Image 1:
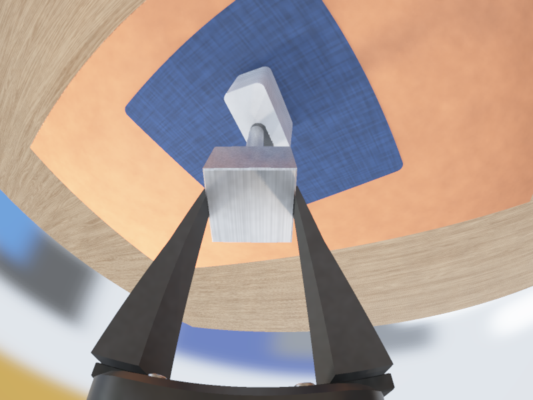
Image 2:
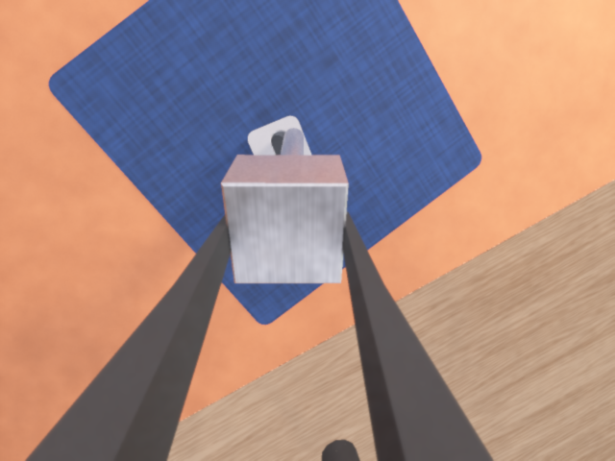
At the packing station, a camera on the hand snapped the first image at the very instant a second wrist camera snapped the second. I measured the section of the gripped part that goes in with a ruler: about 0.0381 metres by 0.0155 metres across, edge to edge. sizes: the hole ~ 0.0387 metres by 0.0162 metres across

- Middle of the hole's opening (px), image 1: (262, 138)
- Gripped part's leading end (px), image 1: (256, 142)
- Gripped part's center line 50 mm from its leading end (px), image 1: (254, 159)
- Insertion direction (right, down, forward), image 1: [0.13, -0.73, 0.67]
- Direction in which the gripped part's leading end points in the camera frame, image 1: [-0.01, -0.50, 0.87]
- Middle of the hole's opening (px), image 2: (286, 154)
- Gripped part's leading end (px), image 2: (294, 151)
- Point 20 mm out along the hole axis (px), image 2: (288, 154)
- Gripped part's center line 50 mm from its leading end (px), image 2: (292, 173)
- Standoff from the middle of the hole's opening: 7.5 mm
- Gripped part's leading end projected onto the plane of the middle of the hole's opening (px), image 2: (293, 152)
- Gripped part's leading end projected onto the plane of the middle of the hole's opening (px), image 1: (257, 139)

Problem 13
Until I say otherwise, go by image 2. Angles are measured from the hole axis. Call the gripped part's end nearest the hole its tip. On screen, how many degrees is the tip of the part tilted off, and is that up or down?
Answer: 17.7°, up

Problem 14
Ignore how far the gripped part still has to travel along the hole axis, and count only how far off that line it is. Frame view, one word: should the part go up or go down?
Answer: down

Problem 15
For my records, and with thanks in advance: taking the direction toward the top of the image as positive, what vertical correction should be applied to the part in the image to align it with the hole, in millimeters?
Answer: -1.8 mm

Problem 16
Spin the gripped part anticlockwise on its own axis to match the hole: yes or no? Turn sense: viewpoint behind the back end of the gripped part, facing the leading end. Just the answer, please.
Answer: Yes

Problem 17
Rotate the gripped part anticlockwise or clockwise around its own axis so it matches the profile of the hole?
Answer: Anticlockwise
